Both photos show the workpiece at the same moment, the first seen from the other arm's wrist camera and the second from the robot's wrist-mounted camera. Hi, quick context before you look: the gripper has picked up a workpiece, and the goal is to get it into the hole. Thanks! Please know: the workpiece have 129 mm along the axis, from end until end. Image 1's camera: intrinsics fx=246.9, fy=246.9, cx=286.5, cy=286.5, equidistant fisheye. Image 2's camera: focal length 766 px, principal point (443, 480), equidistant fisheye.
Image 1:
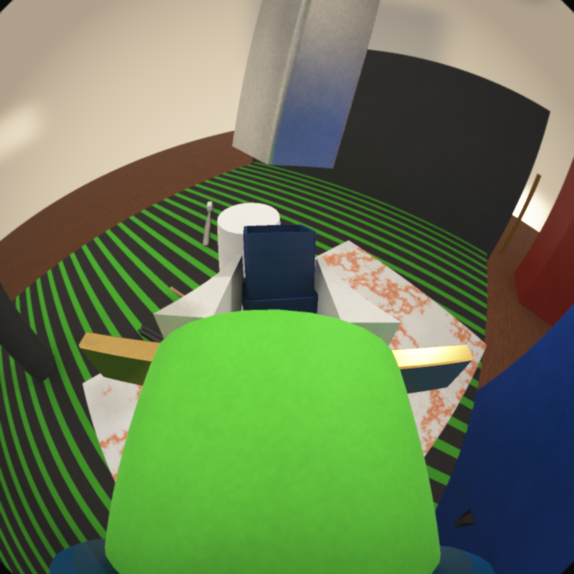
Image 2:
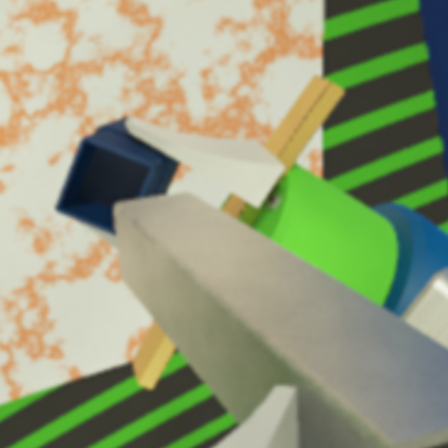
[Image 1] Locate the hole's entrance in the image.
(276, 228)
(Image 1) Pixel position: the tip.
(281, 154)
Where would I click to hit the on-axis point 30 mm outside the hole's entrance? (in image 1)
(276, 142)
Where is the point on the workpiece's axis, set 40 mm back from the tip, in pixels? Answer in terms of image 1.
(316, 12)
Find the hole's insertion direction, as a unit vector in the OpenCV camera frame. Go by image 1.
[0.00, 0.94, 0.35]
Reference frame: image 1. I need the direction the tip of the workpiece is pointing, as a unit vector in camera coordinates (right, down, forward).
[-0.20, 0.73, 0.65]
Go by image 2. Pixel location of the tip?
(156, 236)
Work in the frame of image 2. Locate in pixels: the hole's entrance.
(103, 187)
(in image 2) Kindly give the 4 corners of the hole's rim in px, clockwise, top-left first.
(84, 140), (151, 167), (123, 234), (58, 208)
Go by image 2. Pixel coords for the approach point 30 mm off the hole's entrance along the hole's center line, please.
(74, 208)
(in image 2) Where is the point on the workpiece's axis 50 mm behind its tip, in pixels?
(220, 292)
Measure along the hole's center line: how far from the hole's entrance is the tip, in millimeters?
22.1 mm
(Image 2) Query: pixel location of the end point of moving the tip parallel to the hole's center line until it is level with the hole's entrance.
(169, 218)
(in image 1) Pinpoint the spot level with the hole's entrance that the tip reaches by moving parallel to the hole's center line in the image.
(281, 237)
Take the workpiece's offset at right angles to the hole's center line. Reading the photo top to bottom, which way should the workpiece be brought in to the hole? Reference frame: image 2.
Toward the top
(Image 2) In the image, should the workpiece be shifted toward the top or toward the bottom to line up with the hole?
Toward the top
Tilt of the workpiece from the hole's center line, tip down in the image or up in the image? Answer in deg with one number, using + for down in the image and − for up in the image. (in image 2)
-3
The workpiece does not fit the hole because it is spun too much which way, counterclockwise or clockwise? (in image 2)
counterclockwise
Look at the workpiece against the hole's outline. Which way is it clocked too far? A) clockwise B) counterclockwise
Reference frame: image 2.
B
